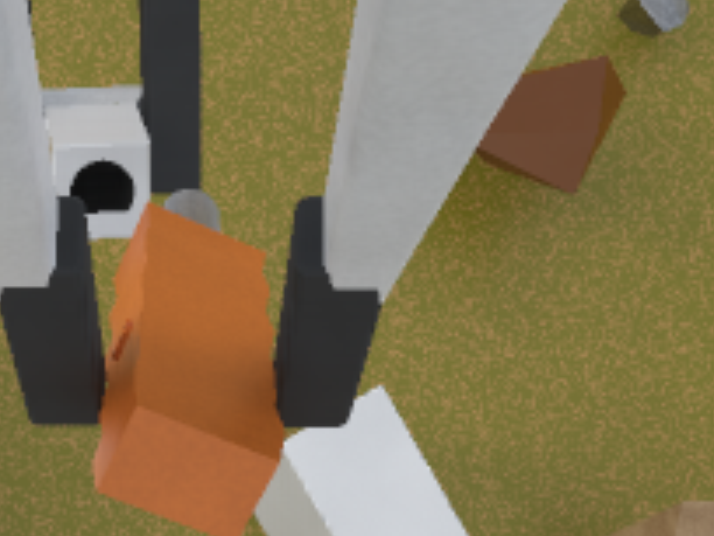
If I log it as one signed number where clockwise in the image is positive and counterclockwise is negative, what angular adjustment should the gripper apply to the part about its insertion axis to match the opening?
-24°

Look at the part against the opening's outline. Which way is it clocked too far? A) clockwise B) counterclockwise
A

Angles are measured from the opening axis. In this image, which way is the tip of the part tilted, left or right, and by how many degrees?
Right, 8 degrees

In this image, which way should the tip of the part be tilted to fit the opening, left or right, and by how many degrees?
Left, 8 degrees

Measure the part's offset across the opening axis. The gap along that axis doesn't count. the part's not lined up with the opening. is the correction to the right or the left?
to the left
